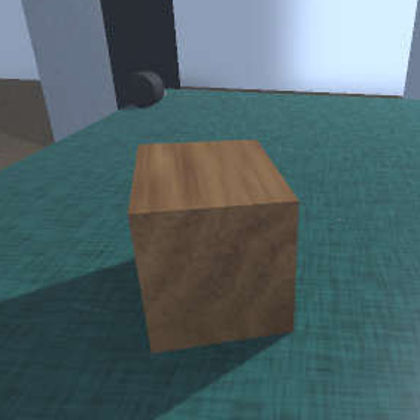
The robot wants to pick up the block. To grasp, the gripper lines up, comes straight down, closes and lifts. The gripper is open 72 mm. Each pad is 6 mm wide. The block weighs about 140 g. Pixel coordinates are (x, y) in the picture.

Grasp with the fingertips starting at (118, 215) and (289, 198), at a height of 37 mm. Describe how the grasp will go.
It's held firmly, and lifts cleanly.
